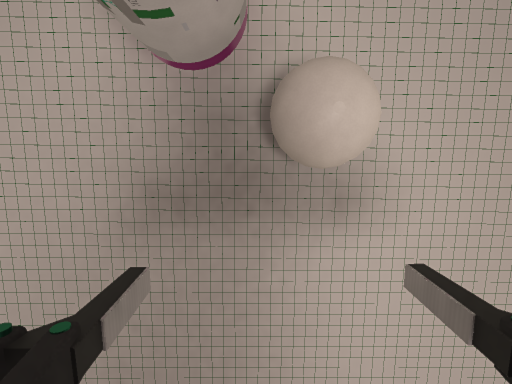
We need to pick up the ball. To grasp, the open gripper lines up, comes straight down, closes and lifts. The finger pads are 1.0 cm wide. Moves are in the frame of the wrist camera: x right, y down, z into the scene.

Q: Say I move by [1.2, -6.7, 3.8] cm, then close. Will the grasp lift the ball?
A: Yes

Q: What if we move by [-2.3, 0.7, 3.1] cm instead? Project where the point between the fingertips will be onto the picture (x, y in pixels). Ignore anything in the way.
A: [229, 272]
